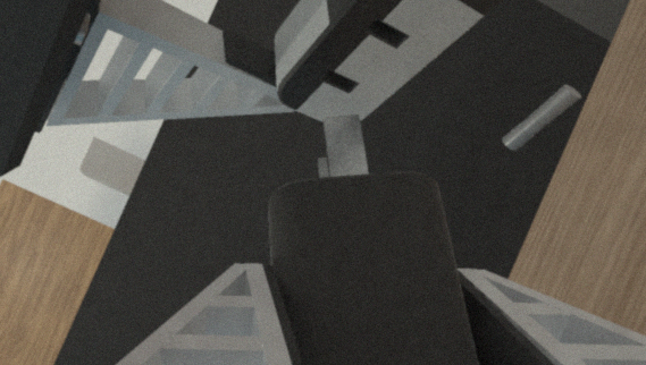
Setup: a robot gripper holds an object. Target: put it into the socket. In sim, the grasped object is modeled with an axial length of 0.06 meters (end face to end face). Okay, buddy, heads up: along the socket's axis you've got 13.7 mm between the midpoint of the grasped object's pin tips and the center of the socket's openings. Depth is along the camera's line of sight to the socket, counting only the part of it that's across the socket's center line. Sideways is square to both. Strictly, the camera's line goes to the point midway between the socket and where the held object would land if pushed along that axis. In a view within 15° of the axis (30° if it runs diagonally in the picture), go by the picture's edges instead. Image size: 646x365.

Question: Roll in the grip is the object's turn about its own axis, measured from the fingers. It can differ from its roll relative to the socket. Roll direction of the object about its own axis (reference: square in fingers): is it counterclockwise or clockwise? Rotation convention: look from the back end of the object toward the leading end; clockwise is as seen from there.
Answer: counterclockwise
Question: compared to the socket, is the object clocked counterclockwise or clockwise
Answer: counterclockwise
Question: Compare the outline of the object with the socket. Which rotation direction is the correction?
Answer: Clockwise
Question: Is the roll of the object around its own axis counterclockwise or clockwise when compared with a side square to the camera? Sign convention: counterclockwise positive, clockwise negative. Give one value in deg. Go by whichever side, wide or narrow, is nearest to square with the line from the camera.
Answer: -11
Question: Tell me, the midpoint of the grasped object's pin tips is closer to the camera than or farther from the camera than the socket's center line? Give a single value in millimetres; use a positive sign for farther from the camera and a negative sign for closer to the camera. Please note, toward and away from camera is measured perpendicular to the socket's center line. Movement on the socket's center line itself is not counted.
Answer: 5
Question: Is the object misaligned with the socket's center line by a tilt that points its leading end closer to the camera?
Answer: yes
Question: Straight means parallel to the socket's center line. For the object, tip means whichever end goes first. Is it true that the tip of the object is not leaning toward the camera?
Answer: No
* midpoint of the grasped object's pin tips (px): (336,138)
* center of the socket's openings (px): (362,59)
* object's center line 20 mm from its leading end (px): (348,229)
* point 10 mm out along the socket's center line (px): (368,96)
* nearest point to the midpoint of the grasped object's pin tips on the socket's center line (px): (371,111)
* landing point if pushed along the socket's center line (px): (330,88)
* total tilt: 4 degrees
